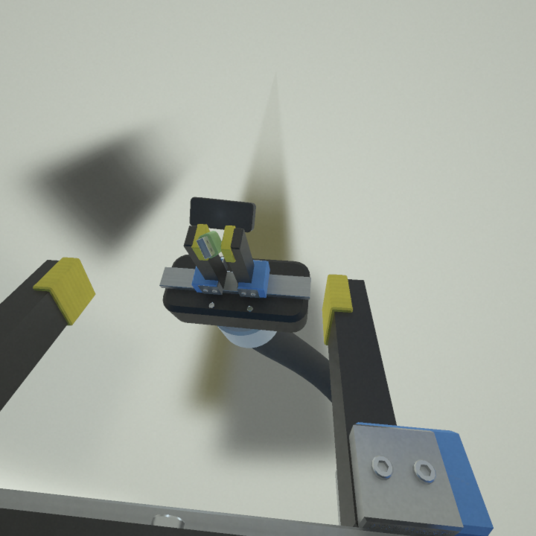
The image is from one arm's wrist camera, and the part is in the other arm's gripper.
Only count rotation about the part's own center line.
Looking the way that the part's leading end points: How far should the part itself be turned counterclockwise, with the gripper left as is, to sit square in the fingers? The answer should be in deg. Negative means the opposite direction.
26
